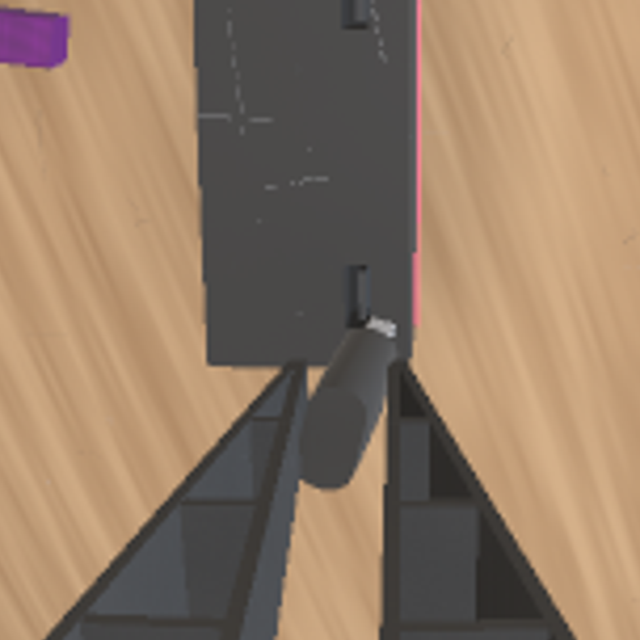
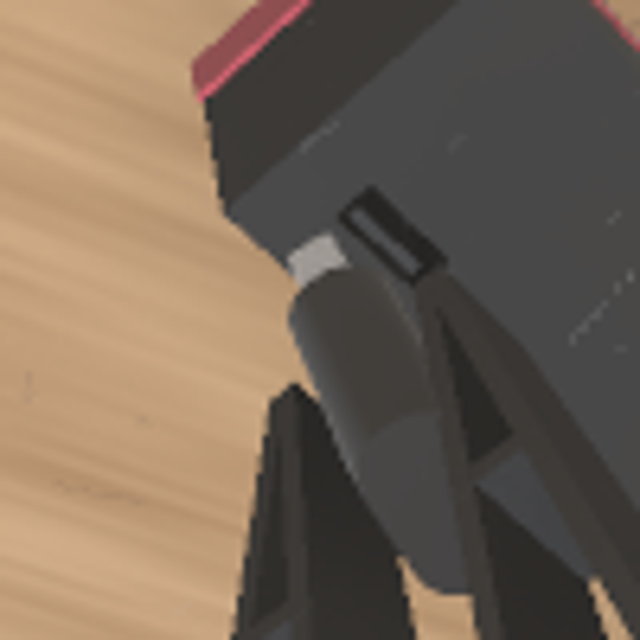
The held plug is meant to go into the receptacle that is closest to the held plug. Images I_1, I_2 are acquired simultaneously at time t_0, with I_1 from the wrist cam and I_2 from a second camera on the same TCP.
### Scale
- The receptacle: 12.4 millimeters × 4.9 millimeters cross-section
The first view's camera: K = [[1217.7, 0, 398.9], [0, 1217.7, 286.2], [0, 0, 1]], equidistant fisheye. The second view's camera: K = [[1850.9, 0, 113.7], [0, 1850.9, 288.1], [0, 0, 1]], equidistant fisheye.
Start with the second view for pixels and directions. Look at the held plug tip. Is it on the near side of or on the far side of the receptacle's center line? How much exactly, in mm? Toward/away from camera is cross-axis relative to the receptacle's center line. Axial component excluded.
3.4 mm to the near side

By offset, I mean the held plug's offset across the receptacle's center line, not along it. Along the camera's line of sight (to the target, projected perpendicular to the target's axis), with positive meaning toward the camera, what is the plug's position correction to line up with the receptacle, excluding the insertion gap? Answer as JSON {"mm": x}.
{"mm": -3.4}

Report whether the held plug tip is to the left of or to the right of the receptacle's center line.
Left

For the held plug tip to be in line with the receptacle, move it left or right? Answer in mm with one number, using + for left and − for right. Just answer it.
-6.6

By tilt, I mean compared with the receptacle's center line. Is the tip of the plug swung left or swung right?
It's swung left.

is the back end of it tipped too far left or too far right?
right

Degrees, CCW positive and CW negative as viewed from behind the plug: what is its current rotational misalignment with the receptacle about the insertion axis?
-14°

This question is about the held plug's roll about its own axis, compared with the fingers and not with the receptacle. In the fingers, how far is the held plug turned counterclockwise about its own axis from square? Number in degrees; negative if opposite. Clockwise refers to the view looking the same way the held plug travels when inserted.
-14

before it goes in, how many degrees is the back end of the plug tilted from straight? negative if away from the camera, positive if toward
+3°

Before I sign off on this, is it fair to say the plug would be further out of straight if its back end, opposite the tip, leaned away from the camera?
No
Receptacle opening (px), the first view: (357, 297)
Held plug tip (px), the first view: (376, 351)
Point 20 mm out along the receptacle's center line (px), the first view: (347, 332)
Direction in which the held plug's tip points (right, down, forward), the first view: [0.16, -0.30, 0.94]
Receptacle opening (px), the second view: (393, 239)
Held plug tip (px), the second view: (337, 292)
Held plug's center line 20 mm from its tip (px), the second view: (387, 392)
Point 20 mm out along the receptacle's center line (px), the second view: (428, 344)
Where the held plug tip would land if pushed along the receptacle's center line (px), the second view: (321, 230)
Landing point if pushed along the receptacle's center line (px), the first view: (380, 328)

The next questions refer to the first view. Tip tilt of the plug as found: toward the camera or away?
As found, the tip is tilted 2° toward the camera.

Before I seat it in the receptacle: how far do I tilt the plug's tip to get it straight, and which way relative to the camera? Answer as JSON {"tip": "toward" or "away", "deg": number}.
{"tip": "away", "deg": 2}

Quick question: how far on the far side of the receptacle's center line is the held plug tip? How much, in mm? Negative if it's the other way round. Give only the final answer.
4.9

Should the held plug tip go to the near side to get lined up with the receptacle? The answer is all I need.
Yes
